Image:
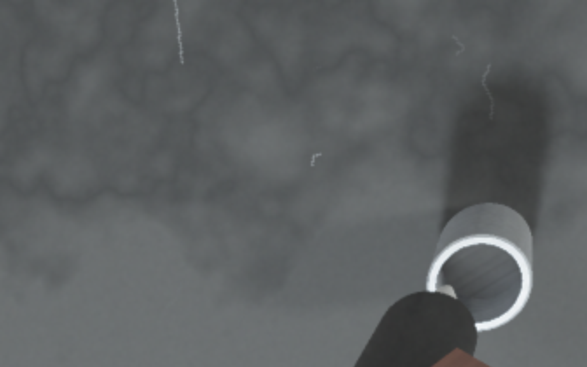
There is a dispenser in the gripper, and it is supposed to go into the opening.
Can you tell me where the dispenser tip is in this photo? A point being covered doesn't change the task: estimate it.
(446, 291)
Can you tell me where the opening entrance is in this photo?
(478, 283)
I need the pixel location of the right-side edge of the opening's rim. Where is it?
(522, 287)
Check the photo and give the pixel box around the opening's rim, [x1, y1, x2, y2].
[435, 243, 522, 323]
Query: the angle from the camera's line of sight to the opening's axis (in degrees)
11°
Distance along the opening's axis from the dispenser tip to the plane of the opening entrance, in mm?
Hard to tell when looking along the axis: roughly 72 to 97 mm. A look from the side would settle it.
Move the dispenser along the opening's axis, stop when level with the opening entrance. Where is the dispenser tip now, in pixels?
(475, 176)
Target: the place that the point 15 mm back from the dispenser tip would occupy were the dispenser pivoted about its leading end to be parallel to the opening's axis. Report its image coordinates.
(437, 325)
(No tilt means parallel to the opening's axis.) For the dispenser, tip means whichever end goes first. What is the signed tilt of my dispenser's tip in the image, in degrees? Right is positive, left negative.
2°
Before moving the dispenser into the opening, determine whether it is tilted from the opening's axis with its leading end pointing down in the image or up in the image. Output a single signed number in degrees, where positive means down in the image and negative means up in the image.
0
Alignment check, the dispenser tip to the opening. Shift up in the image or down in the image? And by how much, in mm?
Down, 16.1 mm
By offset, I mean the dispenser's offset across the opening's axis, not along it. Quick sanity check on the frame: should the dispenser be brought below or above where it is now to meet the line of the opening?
Below
